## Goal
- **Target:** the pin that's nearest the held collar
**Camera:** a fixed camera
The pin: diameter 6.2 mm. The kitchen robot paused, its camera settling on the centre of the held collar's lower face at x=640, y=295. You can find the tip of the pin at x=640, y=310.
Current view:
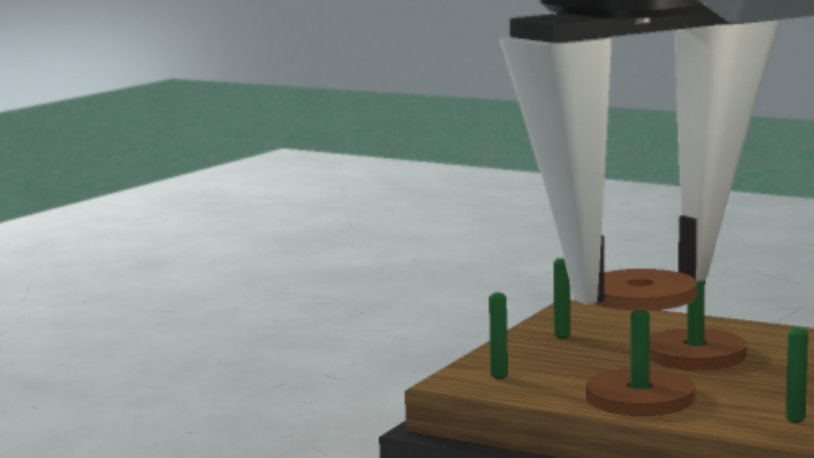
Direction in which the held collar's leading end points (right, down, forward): [0.05, 0.96, 0.26]
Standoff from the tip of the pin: 0.005 m
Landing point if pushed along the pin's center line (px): x=640, y=310
